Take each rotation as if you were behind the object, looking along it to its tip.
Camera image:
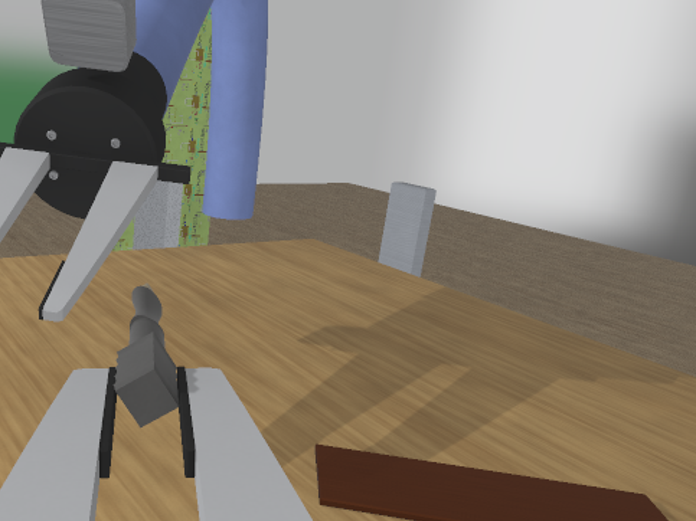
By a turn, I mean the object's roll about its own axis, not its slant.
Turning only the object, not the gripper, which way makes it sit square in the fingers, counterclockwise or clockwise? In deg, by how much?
clockwise, 31.0°
